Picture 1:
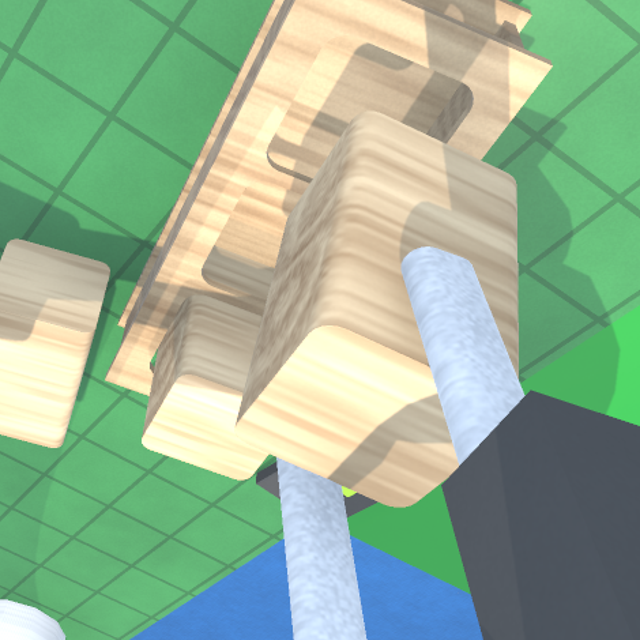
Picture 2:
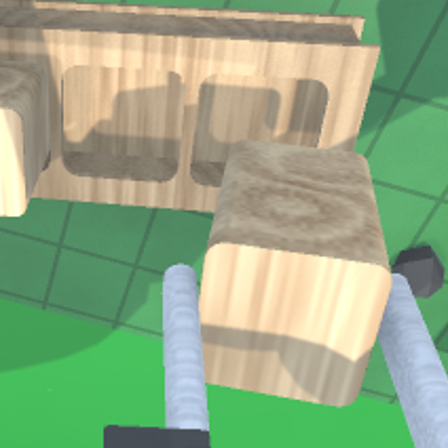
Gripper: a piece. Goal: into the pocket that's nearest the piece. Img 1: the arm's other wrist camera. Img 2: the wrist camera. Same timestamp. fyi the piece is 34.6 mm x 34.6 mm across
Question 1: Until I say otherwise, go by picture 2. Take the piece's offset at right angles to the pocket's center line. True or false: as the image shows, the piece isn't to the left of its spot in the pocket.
True

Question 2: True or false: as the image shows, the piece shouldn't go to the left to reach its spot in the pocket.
False

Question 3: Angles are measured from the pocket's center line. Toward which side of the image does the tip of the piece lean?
Right

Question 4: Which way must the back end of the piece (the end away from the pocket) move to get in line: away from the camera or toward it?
Away from the camera

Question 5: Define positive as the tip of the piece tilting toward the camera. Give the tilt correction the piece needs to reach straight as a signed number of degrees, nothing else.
7

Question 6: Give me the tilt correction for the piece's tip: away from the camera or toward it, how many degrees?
Toward the camera, 7°

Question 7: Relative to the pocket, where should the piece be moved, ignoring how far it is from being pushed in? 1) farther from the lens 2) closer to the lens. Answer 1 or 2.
2

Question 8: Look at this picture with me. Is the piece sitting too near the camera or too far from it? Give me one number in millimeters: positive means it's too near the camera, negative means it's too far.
-2.8 mm

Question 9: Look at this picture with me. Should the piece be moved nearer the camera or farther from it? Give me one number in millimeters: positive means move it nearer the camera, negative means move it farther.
+2.8 mm
